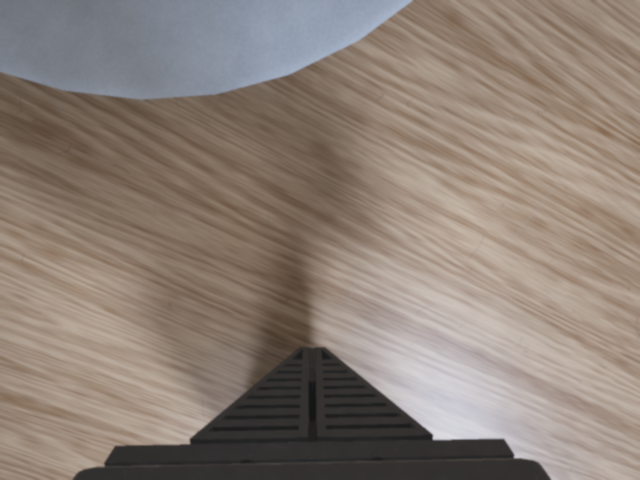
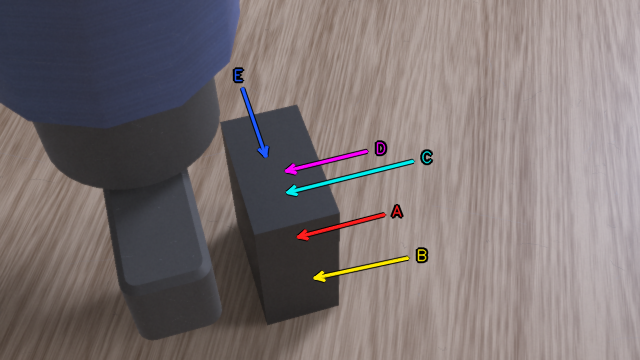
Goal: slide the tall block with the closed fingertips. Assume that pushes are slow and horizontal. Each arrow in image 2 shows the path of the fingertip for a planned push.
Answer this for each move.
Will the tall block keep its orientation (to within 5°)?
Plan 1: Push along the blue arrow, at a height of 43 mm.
Yes
